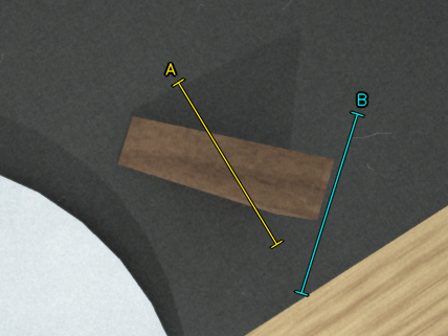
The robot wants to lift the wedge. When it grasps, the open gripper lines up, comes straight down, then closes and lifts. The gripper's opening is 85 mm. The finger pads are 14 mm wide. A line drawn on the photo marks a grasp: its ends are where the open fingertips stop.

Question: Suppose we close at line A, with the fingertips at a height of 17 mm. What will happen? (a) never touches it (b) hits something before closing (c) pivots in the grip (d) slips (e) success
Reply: d
